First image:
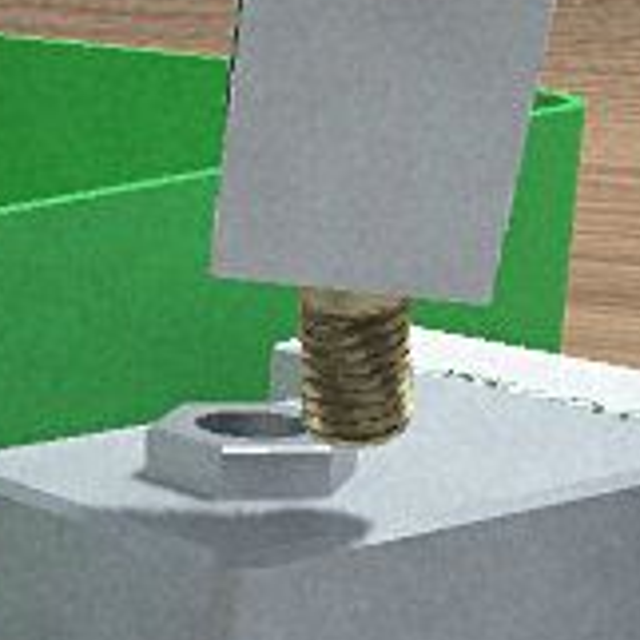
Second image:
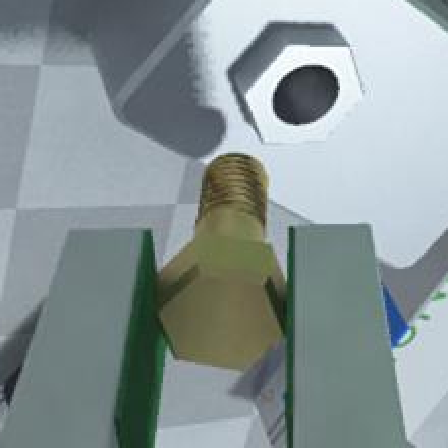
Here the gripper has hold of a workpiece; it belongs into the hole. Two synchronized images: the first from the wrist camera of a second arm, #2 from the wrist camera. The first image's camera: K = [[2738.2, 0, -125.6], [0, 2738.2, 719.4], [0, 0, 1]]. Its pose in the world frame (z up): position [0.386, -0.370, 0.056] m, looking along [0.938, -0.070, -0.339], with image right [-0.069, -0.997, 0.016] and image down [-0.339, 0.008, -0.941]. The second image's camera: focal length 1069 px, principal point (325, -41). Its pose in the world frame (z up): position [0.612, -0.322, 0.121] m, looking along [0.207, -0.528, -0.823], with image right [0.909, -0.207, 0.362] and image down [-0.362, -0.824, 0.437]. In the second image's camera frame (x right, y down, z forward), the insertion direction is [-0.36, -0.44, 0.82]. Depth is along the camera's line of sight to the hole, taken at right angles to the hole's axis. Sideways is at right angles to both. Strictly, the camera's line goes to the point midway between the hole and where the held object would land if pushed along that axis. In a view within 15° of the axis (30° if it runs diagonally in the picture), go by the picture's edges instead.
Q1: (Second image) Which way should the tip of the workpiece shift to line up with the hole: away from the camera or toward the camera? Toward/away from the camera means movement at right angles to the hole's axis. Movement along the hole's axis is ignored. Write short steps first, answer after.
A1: The second image: tip at (235, 178), hole at (305, 95)
The first image: tip at (356, 420), hole at (253, 424)
Let g be the gap along the axis, d the offset away from the second image's camera, and s the offset to the right in the second image
s ≈ -15.2 mm
In the second image it looks 4.6 mm out along the axis: 0.64 g + 0.77 d + 0.06 s = 4.6
In the first image it looks 0.8 mm out along the axis: 0.97 g + 0.08 d + 0.22 s = 0.8
Solving: g = 4.0 mm, d = 3.9 mm
Answer: Toward

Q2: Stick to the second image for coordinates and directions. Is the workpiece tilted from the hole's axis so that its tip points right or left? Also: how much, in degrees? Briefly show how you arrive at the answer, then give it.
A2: Tip at (235, 178)
30 mm back along its center line: (221, 319)
If it were straight, that would be at (305, 322)
The difference has a component of 70.9 px left
At about 8.18 px/mm, that's 70.9 / 8.18 = 8.7 mm
Its back end leans asin(8.7 / 30) = 17° that way, so its tip points right
Answer: Right, 17 deg

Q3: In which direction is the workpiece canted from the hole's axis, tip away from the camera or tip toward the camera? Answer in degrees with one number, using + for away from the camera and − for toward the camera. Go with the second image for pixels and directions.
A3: +12
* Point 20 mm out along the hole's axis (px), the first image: (267, 212)
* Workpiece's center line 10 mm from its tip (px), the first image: (354, 324)
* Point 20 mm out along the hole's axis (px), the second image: (356, 174)
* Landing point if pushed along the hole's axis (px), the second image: (228, 162)
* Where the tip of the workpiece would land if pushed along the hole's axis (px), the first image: (352, 462)
